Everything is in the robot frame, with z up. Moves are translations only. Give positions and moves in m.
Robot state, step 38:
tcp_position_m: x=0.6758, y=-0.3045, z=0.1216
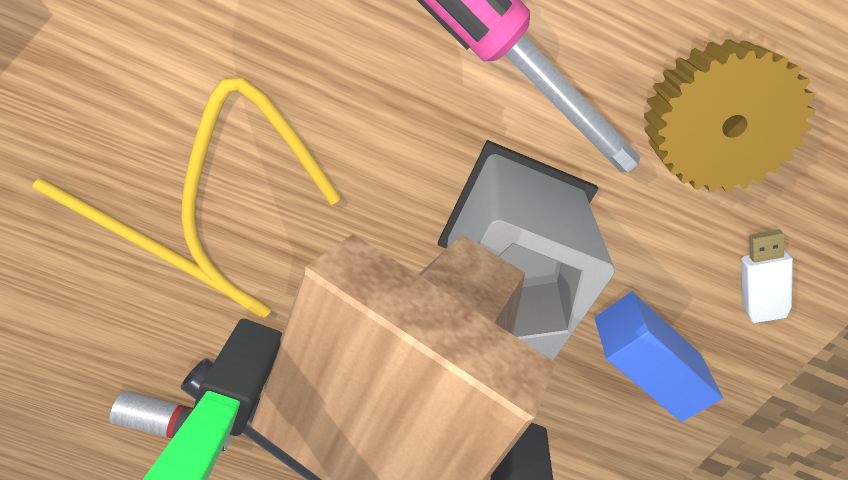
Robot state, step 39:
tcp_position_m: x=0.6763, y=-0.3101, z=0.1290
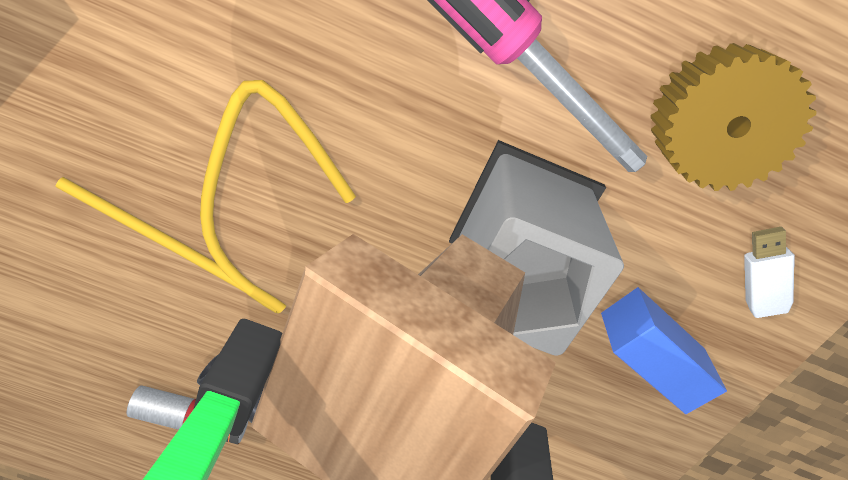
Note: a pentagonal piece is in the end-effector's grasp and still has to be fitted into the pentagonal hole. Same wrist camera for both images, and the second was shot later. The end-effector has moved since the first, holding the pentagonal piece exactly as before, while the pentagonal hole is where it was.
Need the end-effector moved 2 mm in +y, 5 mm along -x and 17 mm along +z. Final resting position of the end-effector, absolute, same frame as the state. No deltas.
x=0.6713, y=-0.3081, z=0.1460
